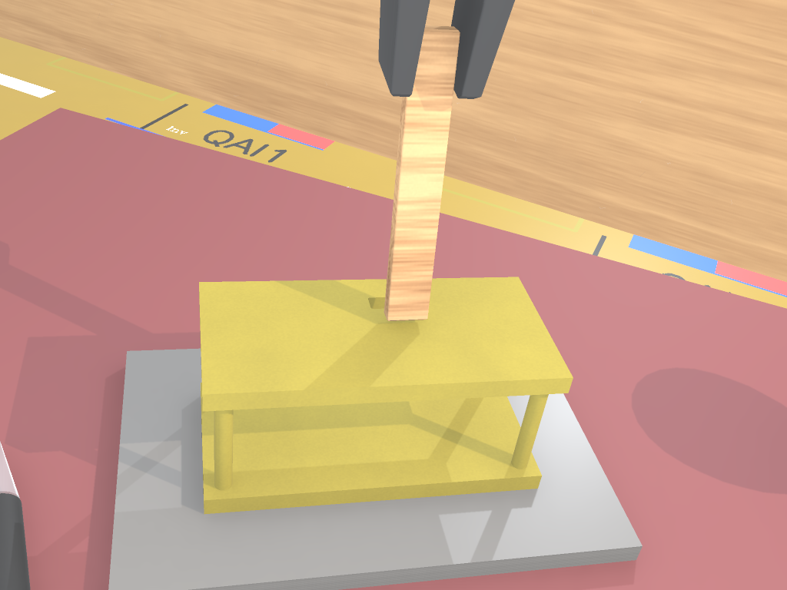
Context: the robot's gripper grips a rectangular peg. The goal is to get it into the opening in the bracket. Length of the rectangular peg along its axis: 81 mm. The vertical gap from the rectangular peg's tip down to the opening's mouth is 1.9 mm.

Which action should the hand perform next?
Tilt the rectangular peg's upper end 3 deg right and 6 deg towards the camera, pivoting on its tip. Move the rectangular peg 5.1 mm left and 8.4 mm away from the camera. Then slide it straight in.
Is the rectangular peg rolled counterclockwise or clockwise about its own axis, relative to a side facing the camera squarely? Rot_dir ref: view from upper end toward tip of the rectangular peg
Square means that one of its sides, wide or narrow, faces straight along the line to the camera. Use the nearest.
counterclockwise
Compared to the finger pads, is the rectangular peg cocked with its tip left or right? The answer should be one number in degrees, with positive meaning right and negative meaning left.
1
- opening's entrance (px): (390, 302)
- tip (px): (405, 317)
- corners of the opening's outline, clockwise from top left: (367, 297), (408, 296), (412, 307), (371, 308)
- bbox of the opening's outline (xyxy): [367, 296, 412, 308]
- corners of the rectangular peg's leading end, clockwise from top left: (385, 314), (422, 312), (425, 319), (388, 321)
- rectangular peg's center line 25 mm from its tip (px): (413, 238)
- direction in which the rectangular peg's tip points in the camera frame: [-0.08, 0.87, 0.49]
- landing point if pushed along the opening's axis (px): (404, 322)
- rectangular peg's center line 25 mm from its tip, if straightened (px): (417, 243)
